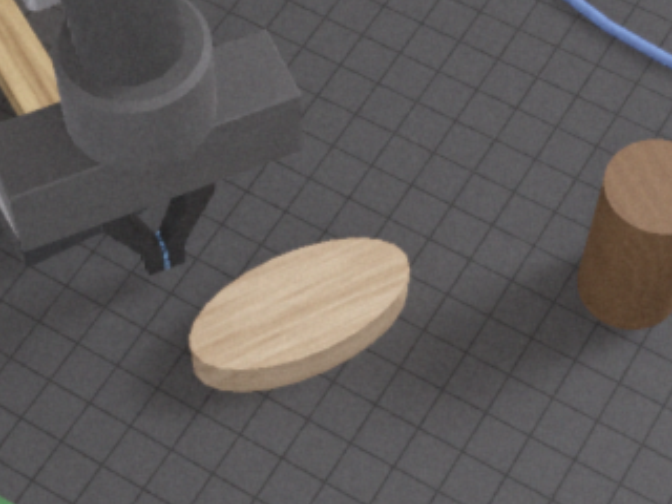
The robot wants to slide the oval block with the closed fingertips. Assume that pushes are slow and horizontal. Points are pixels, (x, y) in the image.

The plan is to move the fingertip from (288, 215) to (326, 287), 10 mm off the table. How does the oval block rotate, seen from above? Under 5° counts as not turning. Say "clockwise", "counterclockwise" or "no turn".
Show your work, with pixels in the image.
In the image, it goes mostly down.
The center of mass is at (300, 314).
The push's line passes right of the center of mass.
Pushing down, right of the center of mass, turns it clockwise.
Answer: clockwise
